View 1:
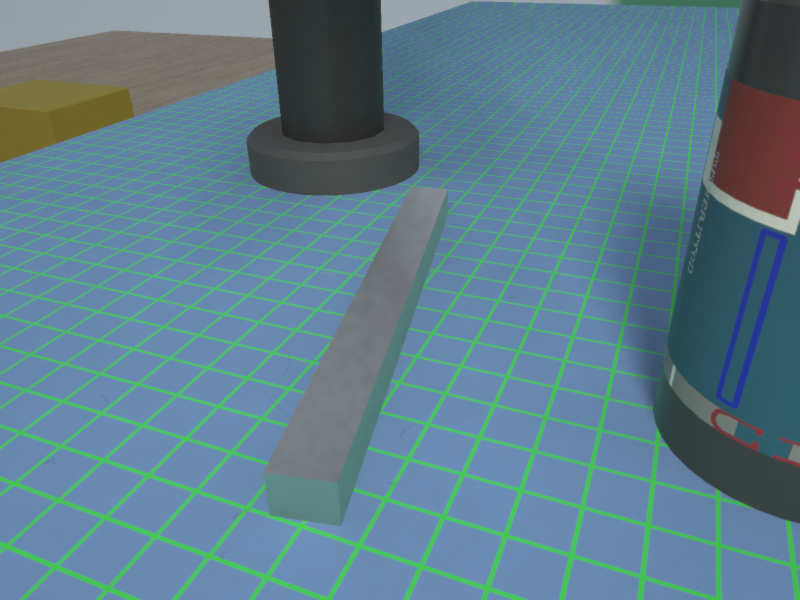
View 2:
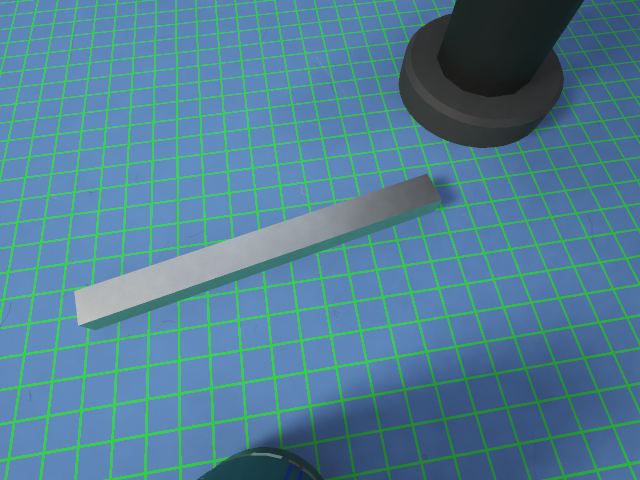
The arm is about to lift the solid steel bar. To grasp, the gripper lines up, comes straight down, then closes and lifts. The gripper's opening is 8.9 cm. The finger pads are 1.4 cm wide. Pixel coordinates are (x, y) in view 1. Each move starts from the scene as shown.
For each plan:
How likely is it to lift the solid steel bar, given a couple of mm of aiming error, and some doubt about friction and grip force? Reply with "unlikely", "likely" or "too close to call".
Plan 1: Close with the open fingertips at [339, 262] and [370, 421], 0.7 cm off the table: unlikely
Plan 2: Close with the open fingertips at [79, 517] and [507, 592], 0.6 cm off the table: unlikely
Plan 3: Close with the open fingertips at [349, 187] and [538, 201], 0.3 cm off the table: unlikely
